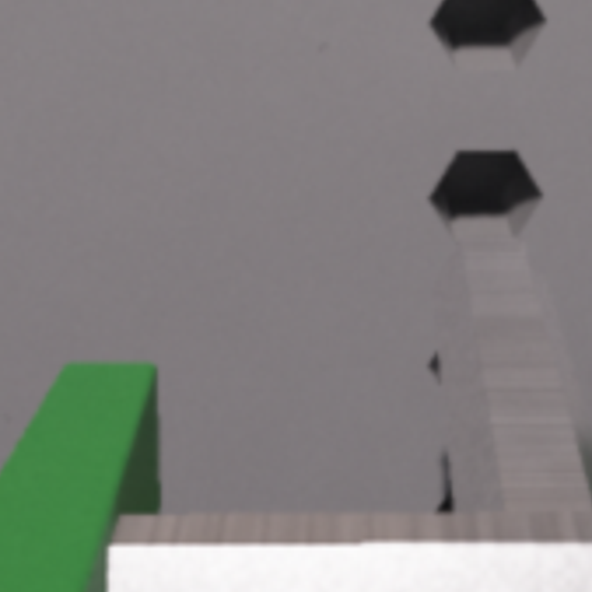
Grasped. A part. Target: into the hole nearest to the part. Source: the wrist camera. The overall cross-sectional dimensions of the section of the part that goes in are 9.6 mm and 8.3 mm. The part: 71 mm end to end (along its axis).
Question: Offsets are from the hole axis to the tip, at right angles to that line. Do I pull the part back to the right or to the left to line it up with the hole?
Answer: right
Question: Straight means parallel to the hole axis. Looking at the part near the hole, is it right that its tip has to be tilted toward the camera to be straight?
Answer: Yes
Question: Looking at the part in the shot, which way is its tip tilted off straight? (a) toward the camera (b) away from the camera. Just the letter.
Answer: b
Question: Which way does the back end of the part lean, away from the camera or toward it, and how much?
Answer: Toward the camera, 9 degrees.
